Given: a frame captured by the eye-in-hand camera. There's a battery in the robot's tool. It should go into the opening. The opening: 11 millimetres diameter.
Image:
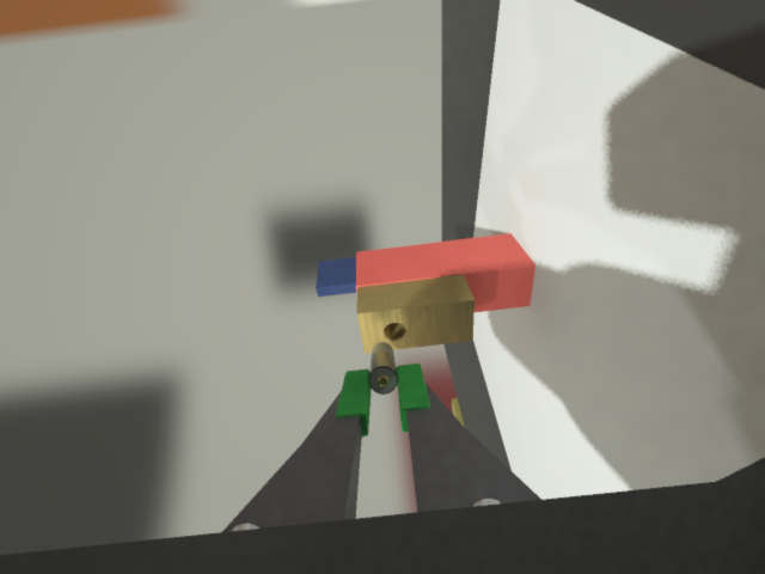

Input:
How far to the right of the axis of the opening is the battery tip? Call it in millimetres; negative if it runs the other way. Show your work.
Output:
Tip at (382, 352), opening at (394, 332)
Gap along the axis ≈ 13.3 mm
Pushed straight in, it lands at (381, 334)
Its miss has a component of 13.8 px to the left
Scale that way ≈ 1.96 px/mm
Offset = 13.8 / 1.96 = 7.0 mm
So: -7.0

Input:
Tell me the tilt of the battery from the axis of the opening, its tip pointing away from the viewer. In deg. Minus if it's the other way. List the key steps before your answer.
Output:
If it were straight, the battery would be seen about 44° from end-on
It's seen about 13° from end-on
Its rear end leans 44 - 13 = 31° toward the viewer, so its tip points away from the viewer
So: +31
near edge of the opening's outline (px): (394, 323)
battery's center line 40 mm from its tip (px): (383, 377)
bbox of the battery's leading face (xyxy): [372, 342, 393, 363]
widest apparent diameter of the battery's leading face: 21 px
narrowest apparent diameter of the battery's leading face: 21 px
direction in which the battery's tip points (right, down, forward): [-0.02, -0.04, 1.00]
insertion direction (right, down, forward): [-0.06, -0.55, 0.83]
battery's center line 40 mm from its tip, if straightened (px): (387, 425)
